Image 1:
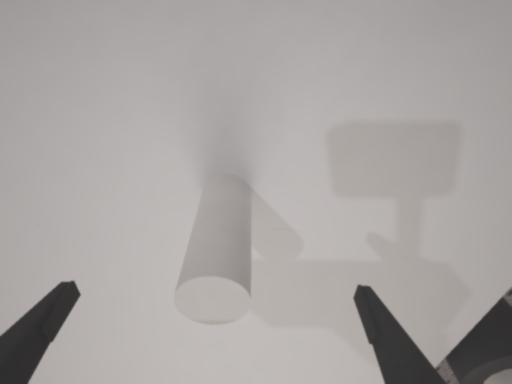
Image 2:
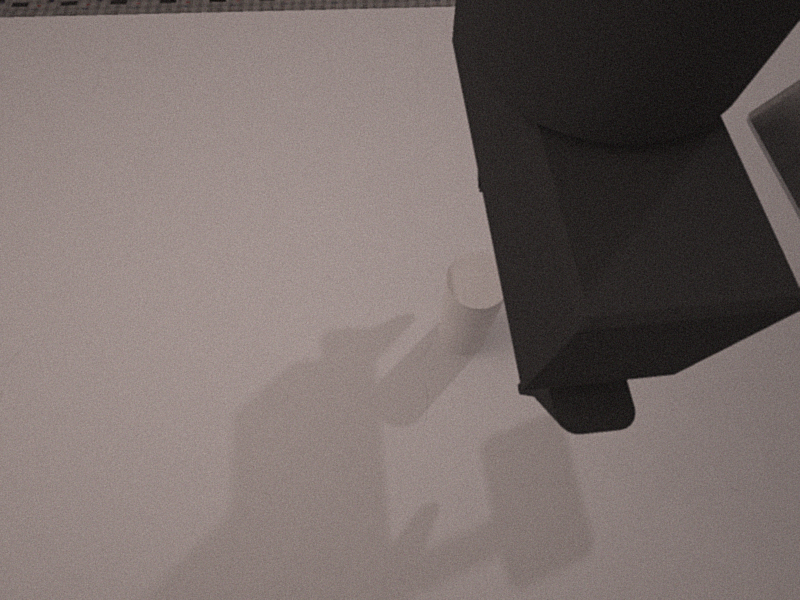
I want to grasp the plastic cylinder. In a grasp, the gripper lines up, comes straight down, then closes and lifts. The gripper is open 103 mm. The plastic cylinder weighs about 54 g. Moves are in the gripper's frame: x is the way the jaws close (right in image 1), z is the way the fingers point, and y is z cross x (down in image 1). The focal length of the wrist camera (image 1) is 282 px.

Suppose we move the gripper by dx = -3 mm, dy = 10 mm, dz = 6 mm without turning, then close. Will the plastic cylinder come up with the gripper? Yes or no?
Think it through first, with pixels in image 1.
Open fingertips: (85, 291) and (336, 294)
Their height above the table: 76 mm
Way in: clear.
The fingers overlap it by 3 mm from their tips.
Width at the pads: 30 mm
Once gripped, the pads press on it head-on.
Weight: about 54 g
Center of mass: (221, 236), 2 mm horizontally from the middle of where it's gripped
The pads can hold that.
Answer: Yes
